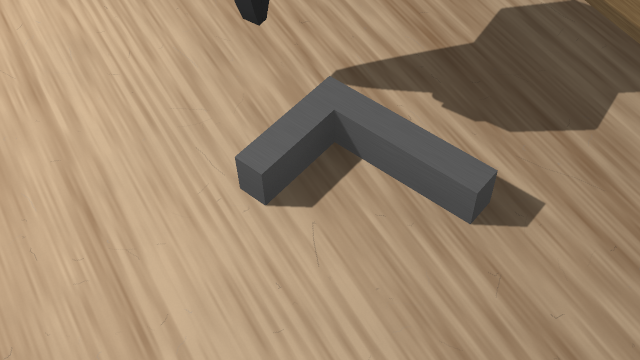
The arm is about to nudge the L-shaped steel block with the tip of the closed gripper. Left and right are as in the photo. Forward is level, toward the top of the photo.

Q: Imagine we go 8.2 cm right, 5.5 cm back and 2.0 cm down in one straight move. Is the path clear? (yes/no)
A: yes
